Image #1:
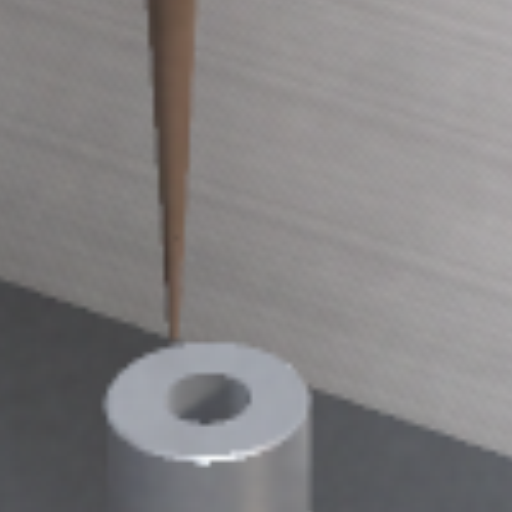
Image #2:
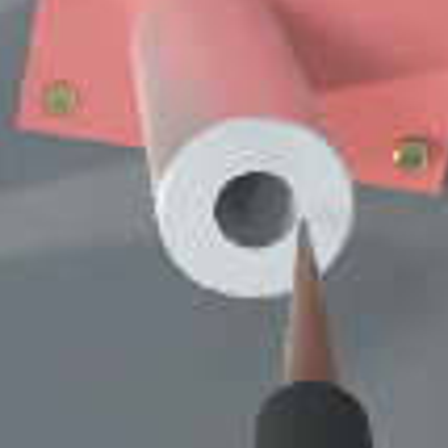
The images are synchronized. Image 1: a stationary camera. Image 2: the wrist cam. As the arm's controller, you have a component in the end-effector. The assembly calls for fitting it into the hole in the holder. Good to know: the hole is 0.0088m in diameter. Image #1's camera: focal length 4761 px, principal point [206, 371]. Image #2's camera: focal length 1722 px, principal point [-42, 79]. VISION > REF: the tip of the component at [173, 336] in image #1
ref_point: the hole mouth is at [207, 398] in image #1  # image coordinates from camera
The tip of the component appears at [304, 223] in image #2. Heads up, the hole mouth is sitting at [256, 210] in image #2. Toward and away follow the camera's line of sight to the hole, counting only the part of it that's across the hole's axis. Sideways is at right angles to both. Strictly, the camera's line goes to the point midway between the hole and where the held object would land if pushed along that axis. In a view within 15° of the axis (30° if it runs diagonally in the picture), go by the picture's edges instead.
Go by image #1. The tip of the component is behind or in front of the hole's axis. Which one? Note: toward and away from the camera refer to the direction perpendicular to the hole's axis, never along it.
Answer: behind

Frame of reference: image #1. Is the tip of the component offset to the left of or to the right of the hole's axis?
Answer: left

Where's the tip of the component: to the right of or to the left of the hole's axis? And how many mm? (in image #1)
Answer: 3.2 mm left

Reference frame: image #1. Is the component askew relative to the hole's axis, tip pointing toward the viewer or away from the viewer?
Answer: away

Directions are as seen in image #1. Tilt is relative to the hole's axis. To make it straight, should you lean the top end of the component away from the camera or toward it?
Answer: away
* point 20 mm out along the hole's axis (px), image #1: [202, 232]
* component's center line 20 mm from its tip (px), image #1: [173, 187]
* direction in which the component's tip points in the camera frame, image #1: [0.00, 0.72, 0.69]
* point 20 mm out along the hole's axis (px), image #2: [281, 291]
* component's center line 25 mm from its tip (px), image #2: [307, 314]
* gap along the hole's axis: 5.7 mm
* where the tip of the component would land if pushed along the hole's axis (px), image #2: [296, 202]
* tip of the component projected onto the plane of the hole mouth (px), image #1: [175, 383]

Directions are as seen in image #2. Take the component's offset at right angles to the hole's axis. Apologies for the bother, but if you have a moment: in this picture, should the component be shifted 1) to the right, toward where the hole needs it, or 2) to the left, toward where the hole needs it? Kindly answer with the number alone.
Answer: 2

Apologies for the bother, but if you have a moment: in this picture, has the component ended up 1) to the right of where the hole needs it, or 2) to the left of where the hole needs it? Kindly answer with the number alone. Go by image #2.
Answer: 1
